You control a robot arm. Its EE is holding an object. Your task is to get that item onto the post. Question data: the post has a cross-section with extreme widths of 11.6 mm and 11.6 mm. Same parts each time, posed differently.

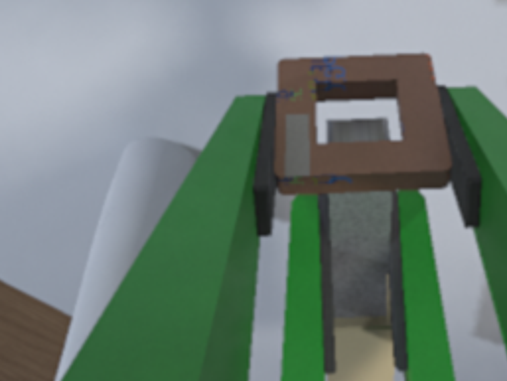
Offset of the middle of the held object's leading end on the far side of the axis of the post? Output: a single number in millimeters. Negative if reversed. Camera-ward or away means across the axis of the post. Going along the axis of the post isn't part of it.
0

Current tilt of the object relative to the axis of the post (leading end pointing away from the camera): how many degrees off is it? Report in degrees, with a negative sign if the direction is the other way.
0

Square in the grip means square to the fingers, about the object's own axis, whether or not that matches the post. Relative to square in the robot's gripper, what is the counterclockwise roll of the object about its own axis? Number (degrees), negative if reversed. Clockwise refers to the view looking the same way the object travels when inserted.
0

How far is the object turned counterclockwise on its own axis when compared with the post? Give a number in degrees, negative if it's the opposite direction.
0
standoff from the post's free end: 2 mm

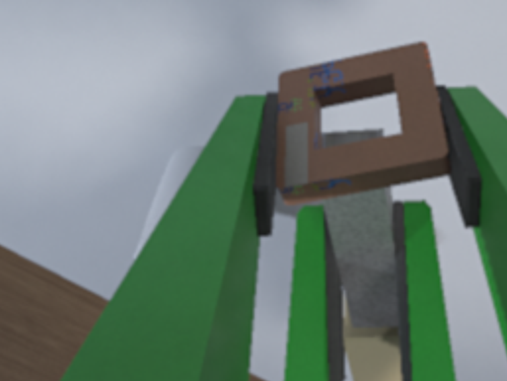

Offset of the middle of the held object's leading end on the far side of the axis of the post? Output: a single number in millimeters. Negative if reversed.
2

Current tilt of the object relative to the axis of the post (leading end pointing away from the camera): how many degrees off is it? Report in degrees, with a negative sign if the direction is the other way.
-1

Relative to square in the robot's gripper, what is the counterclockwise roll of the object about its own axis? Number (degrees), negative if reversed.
0

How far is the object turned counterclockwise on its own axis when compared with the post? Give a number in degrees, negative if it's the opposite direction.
4
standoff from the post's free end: 3 mm

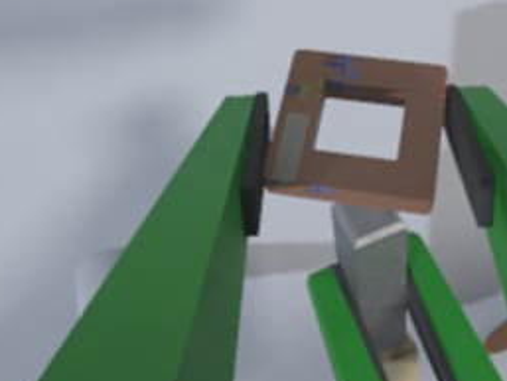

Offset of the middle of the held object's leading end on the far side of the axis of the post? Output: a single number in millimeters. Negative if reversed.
1

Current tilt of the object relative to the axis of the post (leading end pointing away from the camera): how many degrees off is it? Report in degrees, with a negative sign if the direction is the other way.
5

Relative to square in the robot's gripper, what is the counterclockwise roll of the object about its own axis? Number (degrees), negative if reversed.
-12

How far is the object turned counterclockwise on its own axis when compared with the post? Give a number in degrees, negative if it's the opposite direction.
-34
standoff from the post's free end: 23 mm

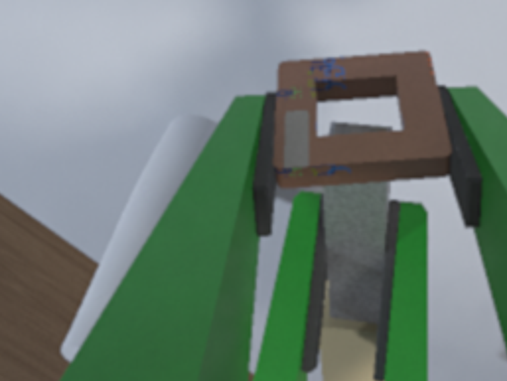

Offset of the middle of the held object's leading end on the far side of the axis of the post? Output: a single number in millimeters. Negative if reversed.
1

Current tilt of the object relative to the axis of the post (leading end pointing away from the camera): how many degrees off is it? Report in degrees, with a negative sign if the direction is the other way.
-5

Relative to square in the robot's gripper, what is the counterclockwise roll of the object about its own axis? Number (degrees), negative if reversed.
0

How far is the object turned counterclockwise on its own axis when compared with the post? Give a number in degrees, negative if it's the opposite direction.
10
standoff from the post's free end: 3 mm

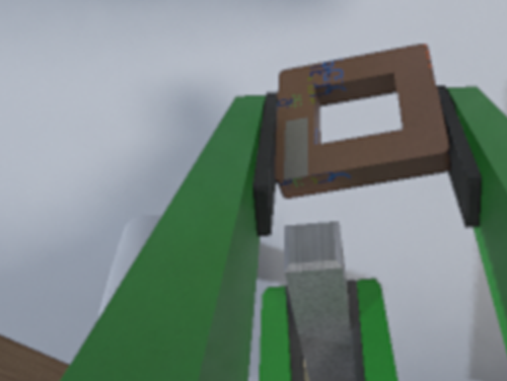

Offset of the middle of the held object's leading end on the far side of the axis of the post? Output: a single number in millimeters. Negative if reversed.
2

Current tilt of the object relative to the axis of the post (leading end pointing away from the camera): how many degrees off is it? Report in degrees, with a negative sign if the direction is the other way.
-3

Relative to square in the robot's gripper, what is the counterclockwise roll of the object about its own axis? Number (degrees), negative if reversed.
0

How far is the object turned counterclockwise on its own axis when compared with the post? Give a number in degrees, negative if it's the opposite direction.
-1
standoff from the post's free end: 30 mm

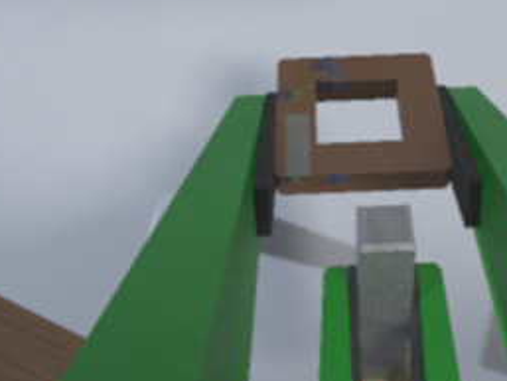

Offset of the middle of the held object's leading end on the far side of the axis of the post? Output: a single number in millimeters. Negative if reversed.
-1

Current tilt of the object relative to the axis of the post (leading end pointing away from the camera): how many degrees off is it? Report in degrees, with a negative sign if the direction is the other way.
0

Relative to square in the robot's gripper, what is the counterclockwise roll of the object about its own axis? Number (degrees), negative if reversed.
0

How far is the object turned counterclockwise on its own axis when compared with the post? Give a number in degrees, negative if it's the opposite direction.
0
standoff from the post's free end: 30 mm

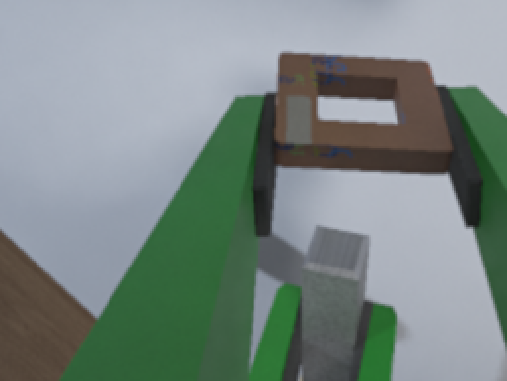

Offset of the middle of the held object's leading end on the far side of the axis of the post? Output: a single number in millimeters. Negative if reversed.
3

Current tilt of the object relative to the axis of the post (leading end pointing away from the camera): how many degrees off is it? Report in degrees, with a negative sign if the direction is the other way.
-7

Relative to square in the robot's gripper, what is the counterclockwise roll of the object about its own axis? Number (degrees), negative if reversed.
1

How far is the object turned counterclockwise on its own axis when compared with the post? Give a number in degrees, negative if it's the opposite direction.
15
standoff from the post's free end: 31 mm

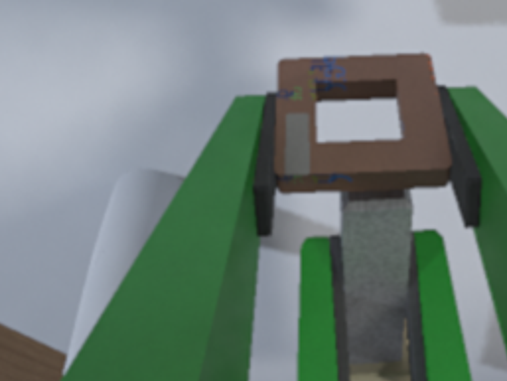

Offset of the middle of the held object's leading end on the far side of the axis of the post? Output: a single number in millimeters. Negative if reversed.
11

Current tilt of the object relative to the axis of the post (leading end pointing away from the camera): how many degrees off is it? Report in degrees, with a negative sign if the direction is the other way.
0

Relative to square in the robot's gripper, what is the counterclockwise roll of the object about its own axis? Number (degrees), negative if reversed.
0

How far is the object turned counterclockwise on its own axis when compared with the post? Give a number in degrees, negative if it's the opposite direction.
-2
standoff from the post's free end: 0 mm
